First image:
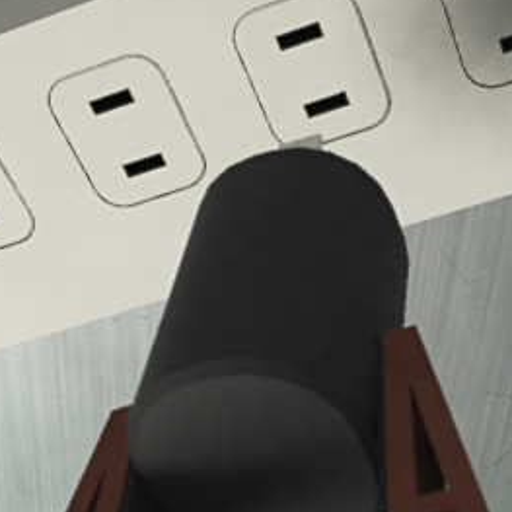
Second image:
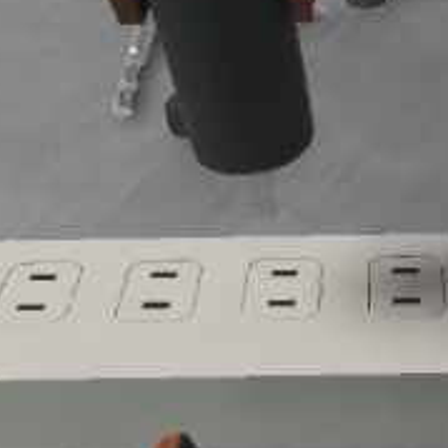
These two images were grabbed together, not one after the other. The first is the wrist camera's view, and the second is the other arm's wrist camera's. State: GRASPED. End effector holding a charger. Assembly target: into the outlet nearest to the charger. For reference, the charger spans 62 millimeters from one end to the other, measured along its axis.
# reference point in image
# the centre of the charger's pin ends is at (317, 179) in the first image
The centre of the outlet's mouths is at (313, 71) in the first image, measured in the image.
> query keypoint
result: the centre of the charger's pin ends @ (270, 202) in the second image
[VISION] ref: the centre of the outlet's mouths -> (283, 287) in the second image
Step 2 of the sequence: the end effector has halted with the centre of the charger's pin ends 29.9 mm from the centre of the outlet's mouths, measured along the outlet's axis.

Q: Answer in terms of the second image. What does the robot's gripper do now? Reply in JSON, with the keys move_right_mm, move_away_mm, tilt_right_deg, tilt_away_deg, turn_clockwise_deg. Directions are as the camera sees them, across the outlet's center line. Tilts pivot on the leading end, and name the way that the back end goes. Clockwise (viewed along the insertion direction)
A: {"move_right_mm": 0.4, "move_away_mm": 3.2, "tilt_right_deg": 5, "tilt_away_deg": -1, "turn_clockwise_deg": 0}
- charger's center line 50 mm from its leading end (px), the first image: (271, 403)
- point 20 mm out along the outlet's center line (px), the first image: (310, 128)
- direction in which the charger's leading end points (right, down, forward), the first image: [0.11, -0.65, 0.75]
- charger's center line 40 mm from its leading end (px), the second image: (232, 40)
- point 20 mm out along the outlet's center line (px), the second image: (275, 227)
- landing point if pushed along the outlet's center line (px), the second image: (282, 295)
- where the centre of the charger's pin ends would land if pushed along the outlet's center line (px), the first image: (320, 88)
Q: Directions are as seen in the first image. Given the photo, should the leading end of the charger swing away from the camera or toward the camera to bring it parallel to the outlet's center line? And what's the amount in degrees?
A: away, 1 deg
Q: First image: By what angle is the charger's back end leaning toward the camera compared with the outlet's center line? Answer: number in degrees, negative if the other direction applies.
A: -1
